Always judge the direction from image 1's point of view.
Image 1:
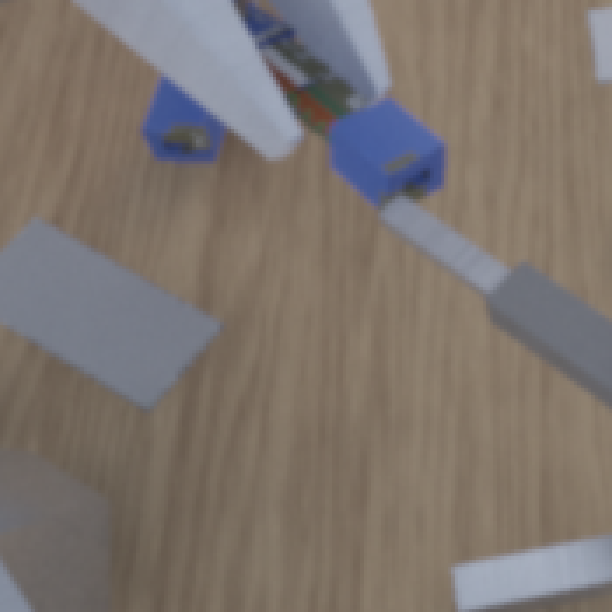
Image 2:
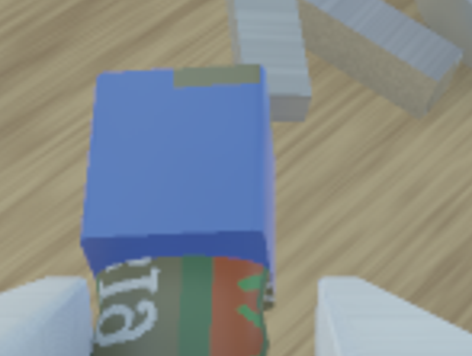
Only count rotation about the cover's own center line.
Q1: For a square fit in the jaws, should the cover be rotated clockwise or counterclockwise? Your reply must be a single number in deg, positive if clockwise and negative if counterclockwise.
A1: -5

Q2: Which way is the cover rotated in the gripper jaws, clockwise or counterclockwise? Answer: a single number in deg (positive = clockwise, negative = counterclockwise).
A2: 5
